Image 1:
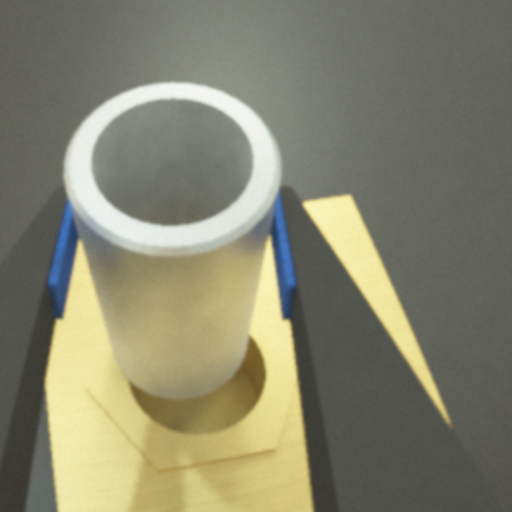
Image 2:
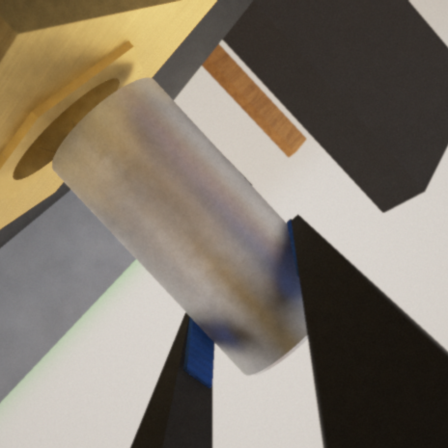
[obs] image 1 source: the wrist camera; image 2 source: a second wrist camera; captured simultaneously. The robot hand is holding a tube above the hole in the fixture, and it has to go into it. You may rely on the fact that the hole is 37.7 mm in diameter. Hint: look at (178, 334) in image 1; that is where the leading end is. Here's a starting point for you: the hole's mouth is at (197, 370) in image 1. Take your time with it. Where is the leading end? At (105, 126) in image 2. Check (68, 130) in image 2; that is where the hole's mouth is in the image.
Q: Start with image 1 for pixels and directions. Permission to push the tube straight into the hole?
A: No. Swing the tube's tail end 7° away from the camera, pivoting on its leading end. Move the tube 5 mm right and 8 mm towards the camera. Then guide it straight in.
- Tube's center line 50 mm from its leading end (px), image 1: (175, 239)
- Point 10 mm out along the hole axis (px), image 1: (197, 353)
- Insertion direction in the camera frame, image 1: [-0.01, 0.71, 0.71]
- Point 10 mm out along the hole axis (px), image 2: (95, 157)
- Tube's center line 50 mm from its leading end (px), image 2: (228, 259)
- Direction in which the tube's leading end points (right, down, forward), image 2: [-0.68, -0.73, -0.02]
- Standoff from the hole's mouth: 5 mm
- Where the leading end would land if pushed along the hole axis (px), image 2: (92, 112)
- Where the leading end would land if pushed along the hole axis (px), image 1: (178, 343)
